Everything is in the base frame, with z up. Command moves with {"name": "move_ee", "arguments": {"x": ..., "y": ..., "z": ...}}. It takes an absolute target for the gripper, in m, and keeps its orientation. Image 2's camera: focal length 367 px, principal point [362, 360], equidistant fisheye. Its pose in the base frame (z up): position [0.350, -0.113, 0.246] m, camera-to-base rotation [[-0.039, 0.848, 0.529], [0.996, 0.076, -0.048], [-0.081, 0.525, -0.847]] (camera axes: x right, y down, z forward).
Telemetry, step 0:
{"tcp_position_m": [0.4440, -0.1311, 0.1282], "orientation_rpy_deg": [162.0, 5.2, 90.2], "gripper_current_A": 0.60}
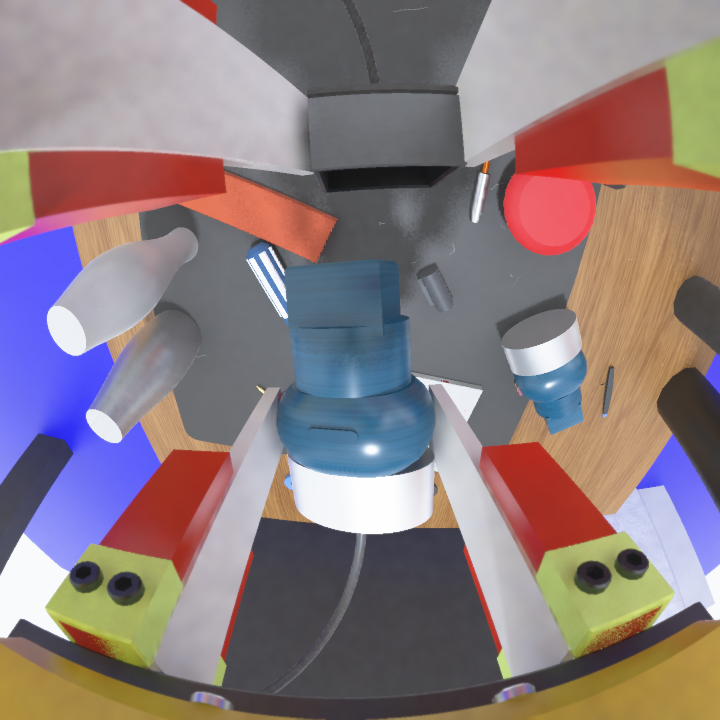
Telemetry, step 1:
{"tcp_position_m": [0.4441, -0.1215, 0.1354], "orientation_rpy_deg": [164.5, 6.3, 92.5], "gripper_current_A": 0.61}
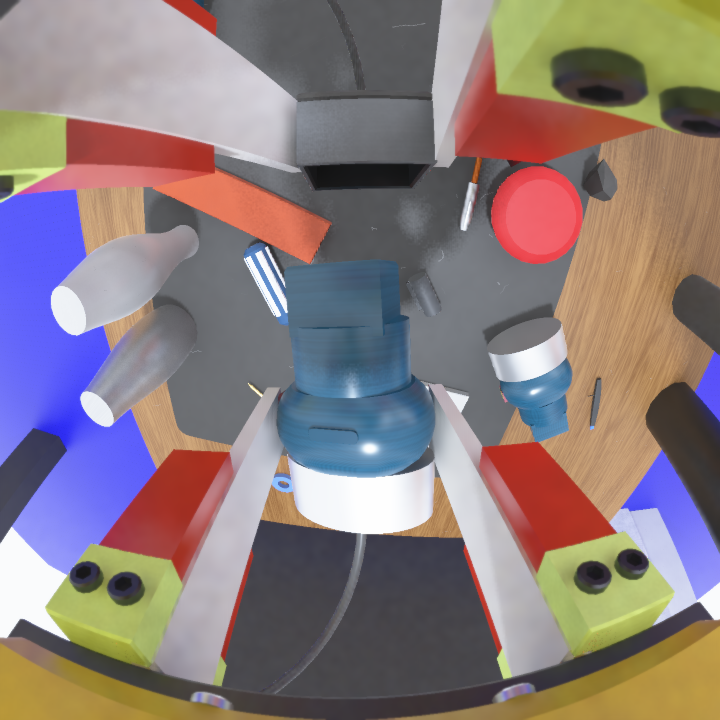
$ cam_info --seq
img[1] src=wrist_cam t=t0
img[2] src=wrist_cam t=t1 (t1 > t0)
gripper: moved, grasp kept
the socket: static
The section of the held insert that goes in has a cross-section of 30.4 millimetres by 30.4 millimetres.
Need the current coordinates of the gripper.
[0.4441, -0.1215, 0.1354]
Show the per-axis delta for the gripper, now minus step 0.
[0.0001, 0.0096, 0.0072]
